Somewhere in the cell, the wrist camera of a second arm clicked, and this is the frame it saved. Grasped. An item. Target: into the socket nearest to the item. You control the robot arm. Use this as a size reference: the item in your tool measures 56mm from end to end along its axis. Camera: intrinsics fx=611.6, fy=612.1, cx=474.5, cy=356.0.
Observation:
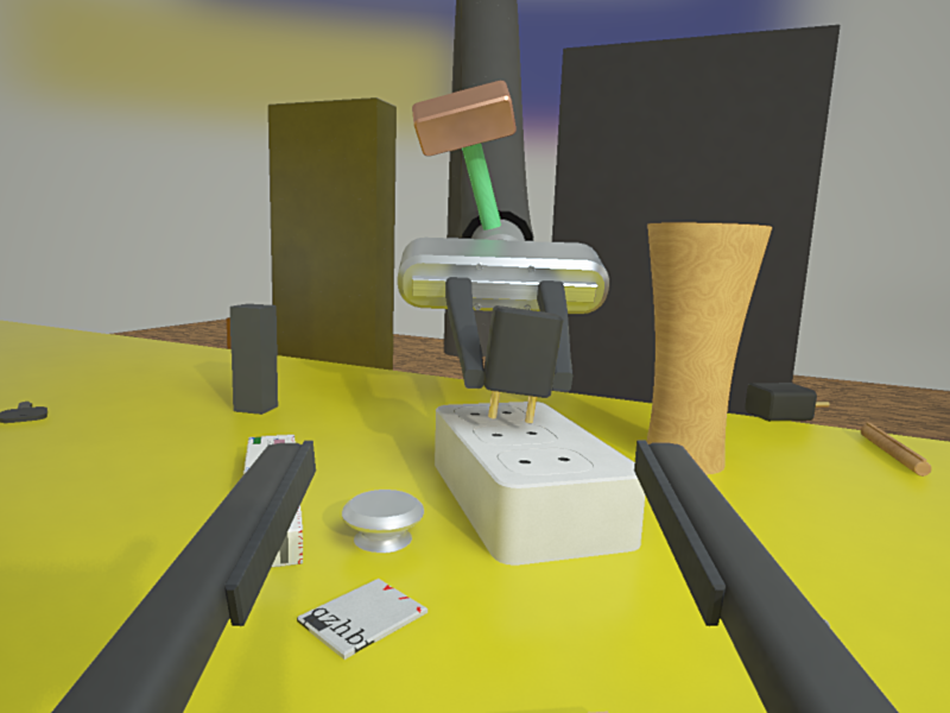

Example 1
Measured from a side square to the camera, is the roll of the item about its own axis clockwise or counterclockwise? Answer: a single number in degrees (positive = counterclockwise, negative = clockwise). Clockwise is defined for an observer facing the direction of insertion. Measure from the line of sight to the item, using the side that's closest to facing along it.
8
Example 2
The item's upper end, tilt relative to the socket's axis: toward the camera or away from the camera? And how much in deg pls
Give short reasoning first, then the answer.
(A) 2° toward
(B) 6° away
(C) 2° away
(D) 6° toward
If it were straight, the item would be seen about 74° from end-on
It's seen about 76° from end-on
Its upper end leans 76 - 74 = 2° away from the camera, so its tip points toward the camera
Final answer: C
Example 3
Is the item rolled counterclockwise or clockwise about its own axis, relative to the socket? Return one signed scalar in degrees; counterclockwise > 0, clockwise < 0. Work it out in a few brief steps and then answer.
Across its tip, its midline runs from (488, 417) to (532, 423)
Matched to the socket, that would run from (489, 418) to (531, 421)
So it's rolled about 15° clockwise
Final answer: -15
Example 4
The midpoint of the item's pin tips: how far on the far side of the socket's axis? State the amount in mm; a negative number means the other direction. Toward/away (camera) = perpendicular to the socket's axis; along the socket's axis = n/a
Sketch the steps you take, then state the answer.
Tip at (510, 420), socket at (514, 434)
Gap along the axis ≈ 6.8 mm
Pushed straight in, it lands at (509, 433)
Its miss has a component of 0.8 px away from the camera
Scale that way ≈ 0.59 px/mm
Offset = 0.8 / 0.59 = 1.4 mm
Final answer: 1.4
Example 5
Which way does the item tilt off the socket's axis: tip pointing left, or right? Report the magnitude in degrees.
6° left
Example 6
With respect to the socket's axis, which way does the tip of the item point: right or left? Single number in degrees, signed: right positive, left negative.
-6
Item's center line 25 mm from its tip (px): (518, 372)
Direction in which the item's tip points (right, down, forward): [-0.14, 0.98, 0.14]
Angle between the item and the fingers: 70°
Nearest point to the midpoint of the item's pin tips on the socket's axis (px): (515, 421)
